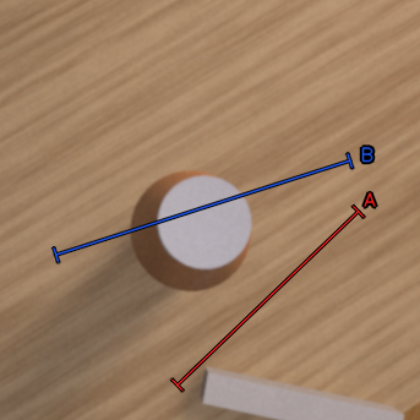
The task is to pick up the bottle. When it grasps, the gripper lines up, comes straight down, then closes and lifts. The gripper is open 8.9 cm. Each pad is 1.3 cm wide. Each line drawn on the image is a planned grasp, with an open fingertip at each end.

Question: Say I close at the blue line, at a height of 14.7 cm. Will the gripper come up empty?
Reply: Yes
